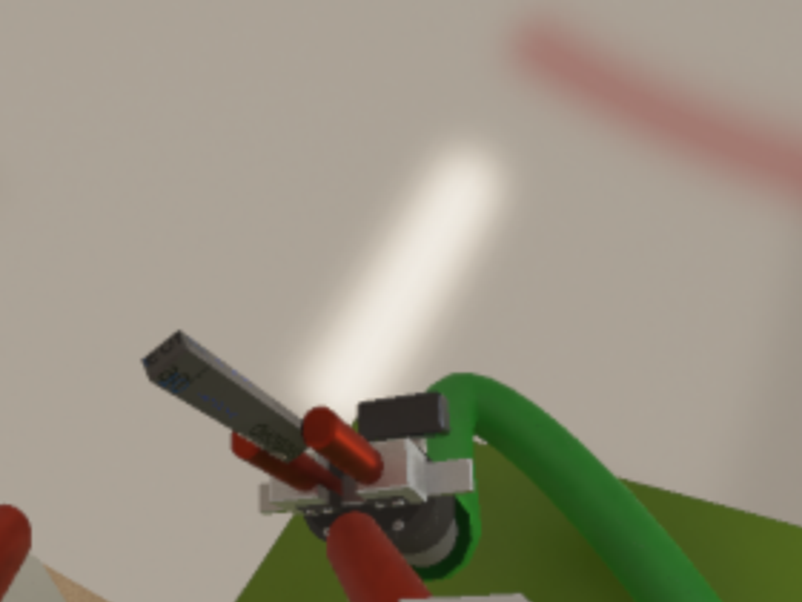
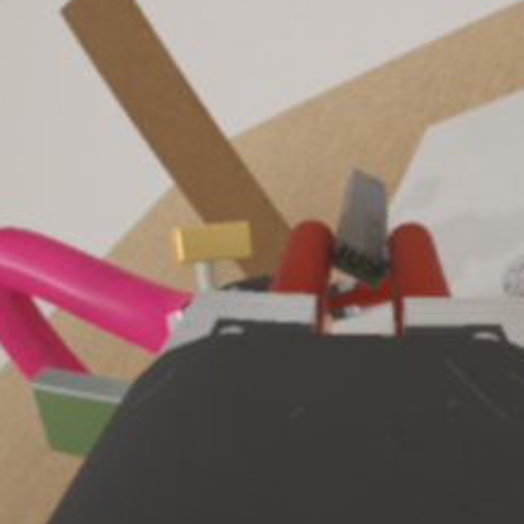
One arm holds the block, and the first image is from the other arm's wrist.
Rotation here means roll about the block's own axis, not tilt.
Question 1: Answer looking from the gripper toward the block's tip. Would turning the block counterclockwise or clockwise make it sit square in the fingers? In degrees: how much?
28° counterclockwise
